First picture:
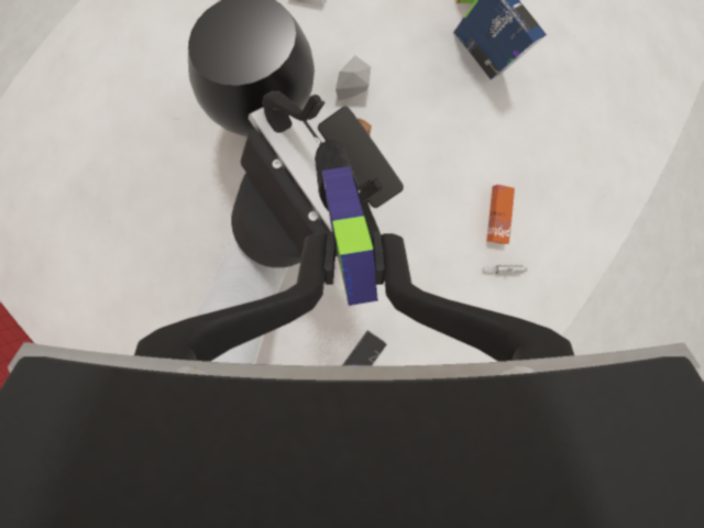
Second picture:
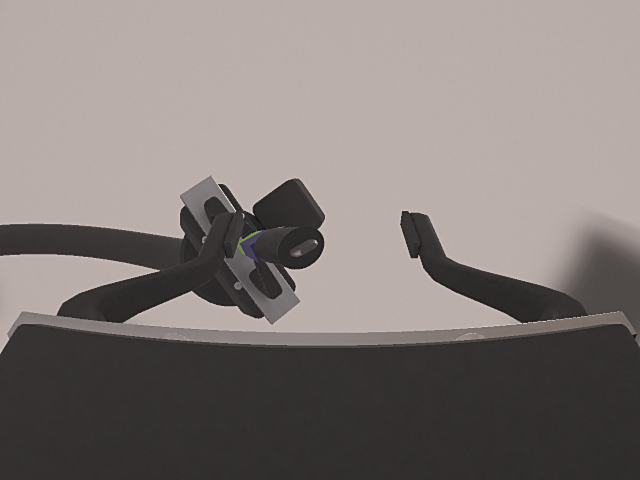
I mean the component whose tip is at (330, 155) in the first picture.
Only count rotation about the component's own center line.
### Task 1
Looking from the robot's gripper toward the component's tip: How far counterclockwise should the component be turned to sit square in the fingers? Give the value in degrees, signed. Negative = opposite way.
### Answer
-6.6
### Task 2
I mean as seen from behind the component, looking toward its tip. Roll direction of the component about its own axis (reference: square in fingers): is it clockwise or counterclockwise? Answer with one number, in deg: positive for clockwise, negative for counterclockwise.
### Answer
-6.6
